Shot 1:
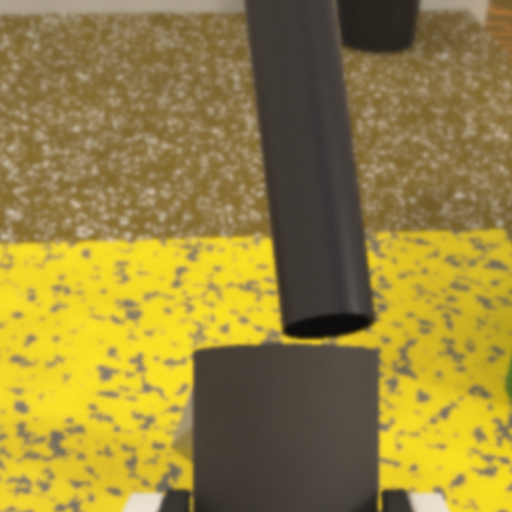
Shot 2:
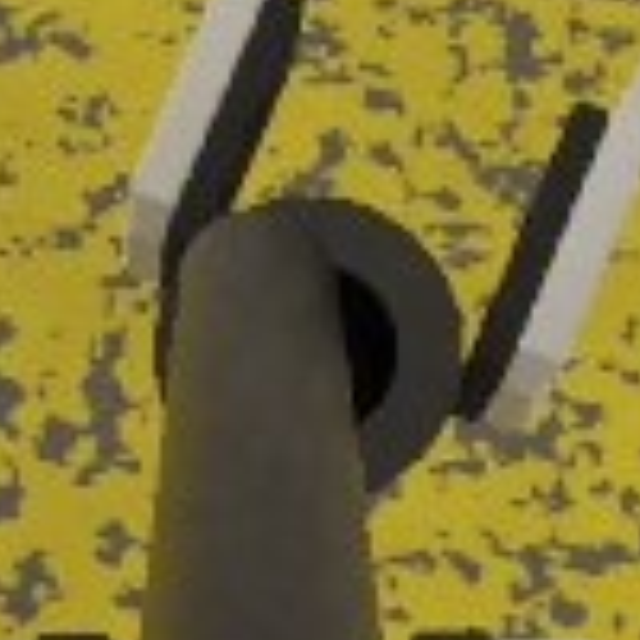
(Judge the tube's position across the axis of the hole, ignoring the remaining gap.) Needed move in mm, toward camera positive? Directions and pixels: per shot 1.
-2 mm

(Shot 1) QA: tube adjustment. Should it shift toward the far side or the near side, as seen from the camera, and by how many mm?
Far side, 2 mm

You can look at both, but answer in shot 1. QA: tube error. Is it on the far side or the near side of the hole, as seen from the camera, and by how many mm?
Near side, 2 mm

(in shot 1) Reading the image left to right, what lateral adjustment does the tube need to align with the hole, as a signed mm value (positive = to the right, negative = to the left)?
-4 mm

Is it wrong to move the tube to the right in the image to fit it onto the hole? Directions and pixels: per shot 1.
Yes

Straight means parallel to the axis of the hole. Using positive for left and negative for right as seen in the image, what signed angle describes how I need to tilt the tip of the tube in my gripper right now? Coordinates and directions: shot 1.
7°

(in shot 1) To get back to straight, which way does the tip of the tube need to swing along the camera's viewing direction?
Away from the camera

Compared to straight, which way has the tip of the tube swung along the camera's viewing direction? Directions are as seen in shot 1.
Toward the camera

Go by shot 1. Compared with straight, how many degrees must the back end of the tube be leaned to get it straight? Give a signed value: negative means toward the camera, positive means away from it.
-9°
